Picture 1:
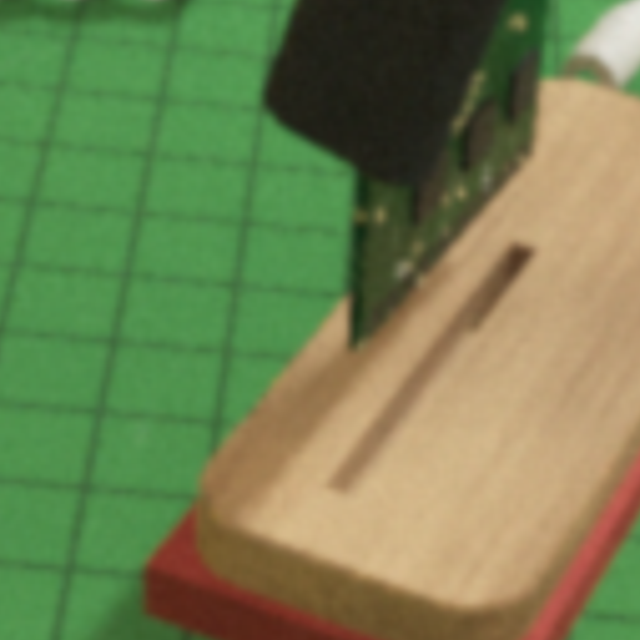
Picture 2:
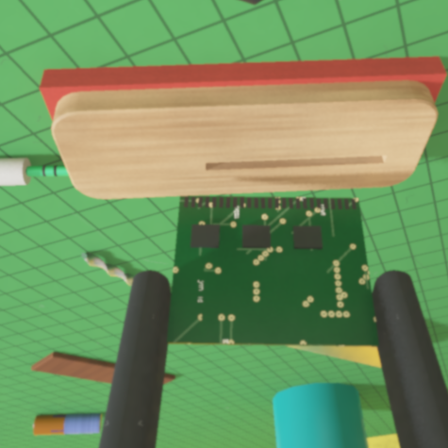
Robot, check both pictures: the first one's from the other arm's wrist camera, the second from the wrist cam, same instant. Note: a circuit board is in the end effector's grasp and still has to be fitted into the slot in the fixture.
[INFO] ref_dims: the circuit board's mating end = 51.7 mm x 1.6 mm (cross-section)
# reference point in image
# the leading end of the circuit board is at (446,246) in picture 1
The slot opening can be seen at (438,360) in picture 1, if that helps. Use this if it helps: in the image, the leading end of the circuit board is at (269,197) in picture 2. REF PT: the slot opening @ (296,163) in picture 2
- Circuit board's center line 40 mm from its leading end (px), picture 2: (272,336)
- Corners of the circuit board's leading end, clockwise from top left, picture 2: (182,195), (356,197), (355,200), (182,198)
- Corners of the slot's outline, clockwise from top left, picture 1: (511,241), (538,250), (353,497), (323,486)
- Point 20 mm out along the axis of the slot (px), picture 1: (456,219)
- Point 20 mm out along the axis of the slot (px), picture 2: (305,220)
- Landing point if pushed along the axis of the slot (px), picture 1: (438,311)
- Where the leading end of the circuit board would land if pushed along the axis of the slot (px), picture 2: (266,172)
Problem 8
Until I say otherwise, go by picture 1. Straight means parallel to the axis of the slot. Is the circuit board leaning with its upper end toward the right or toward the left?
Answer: Its upper end is leaning toward the left.
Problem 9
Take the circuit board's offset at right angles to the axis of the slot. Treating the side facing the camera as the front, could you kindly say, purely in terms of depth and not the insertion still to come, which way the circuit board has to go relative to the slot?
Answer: Toward the front
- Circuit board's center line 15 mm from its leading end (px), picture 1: (455,132)
